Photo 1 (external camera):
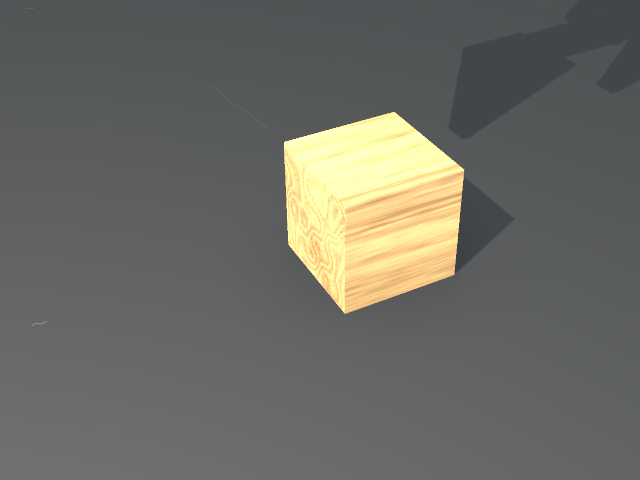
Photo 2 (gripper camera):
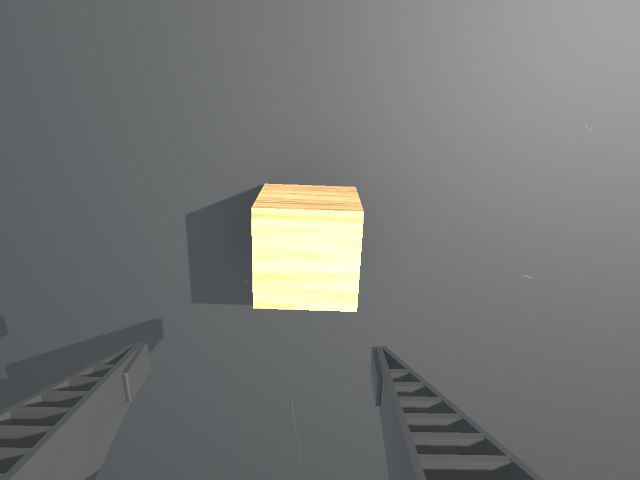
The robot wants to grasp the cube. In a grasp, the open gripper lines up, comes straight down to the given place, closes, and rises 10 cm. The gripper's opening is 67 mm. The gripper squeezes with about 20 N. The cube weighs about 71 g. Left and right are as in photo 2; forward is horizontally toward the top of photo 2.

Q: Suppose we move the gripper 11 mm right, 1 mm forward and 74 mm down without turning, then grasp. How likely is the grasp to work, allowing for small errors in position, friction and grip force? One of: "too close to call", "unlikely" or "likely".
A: too close to call
